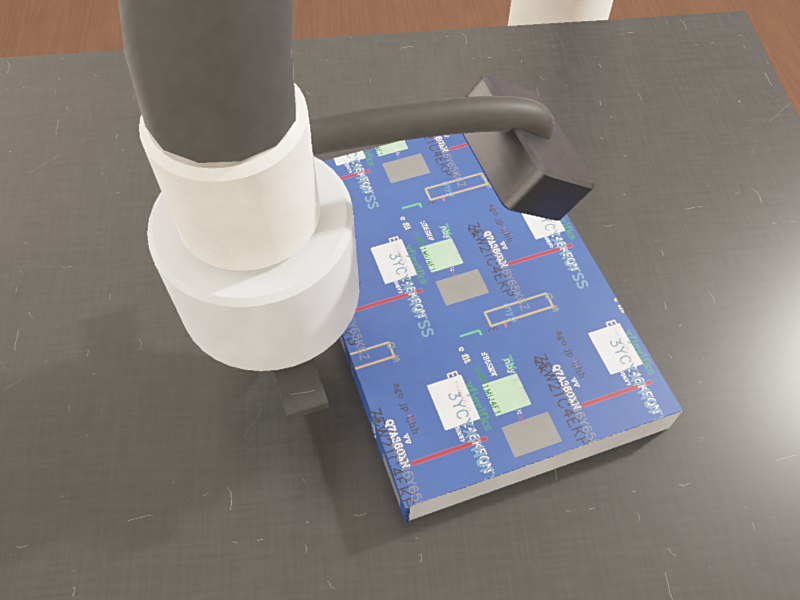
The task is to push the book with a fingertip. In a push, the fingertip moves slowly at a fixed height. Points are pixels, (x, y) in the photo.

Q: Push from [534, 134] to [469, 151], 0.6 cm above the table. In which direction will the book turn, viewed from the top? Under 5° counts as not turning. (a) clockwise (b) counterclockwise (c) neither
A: b
